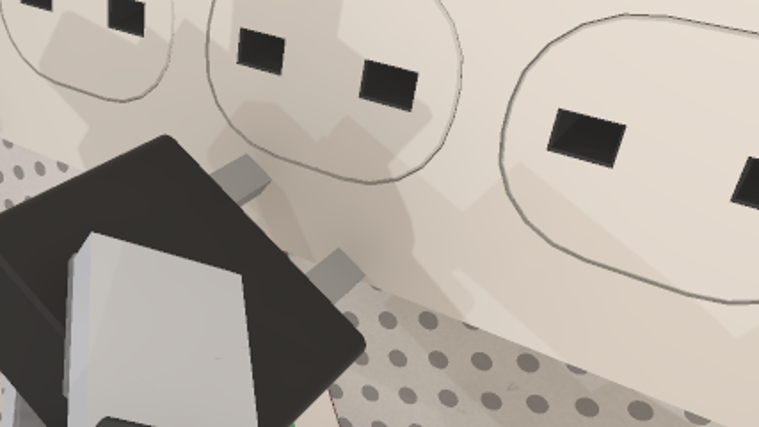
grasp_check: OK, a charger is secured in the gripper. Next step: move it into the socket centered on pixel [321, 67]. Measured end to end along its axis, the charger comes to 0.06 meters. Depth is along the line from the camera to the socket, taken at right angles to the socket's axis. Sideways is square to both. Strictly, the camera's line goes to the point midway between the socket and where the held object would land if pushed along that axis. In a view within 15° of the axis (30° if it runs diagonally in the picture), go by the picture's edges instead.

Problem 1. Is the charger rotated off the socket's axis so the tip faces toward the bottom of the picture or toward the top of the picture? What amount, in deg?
1° down

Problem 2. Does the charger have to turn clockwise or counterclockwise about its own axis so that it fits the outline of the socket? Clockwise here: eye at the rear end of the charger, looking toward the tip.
counterclockwise

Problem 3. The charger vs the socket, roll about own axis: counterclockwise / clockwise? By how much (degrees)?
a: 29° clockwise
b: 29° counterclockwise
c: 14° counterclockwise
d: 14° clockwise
a

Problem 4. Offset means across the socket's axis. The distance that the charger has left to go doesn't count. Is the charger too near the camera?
No

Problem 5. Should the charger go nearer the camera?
Yes

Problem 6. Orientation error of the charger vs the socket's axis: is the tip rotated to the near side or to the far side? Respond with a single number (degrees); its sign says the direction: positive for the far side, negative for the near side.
1

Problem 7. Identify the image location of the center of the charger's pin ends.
(300,219)

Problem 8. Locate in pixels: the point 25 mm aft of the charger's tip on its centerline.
(216,278)

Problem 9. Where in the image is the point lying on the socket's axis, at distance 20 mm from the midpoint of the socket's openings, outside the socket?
(252,104)

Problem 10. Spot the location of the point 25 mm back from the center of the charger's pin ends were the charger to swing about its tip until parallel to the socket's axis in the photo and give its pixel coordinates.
(216,281)

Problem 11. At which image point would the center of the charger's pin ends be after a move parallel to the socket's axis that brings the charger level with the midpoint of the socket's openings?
(304,216)
